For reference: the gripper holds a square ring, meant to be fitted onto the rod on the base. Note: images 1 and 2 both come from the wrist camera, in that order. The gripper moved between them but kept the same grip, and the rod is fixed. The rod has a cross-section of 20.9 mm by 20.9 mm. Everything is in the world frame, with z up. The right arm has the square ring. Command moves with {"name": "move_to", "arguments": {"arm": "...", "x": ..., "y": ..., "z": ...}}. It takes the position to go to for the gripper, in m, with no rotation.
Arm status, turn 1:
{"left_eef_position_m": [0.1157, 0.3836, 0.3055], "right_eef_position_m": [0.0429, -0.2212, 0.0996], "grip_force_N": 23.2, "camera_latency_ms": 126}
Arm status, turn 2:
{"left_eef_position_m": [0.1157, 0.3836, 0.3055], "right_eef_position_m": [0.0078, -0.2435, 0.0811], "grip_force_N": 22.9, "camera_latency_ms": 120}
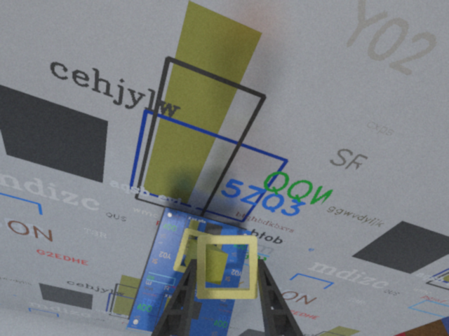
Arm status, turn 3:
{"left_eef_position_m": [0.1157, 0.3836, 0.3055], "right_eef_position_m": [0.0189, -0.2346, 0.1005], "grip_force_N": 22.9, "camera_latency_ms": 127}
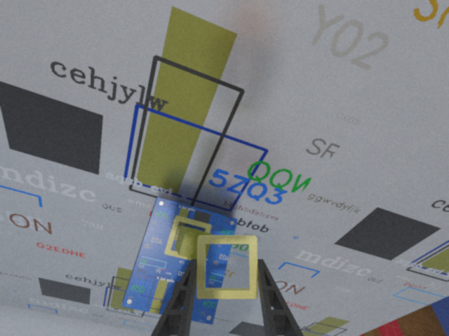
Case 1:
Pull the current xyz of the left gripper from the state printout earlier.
[0.1157, 0.3836, 0.3055]
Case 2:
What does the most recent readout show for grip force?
22.9 N
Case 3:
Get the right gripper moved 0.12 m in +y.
{"name": "move_to", "arguments": {"arm": "right", "x": 0.0189, "y": -0.1146, "z": 0.1005}}
